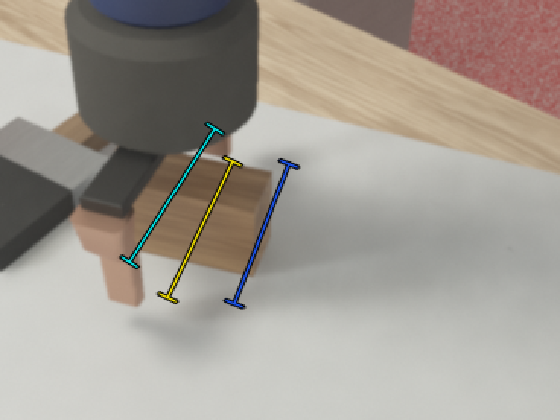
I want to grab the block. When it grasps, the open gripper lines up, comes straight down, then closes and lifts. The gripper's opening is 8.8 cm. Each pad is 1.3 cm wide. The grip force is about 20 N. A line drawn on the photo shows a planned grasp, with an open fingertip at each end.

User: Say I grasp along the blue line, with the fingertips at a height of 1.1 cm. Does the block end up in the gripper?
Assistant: Yes
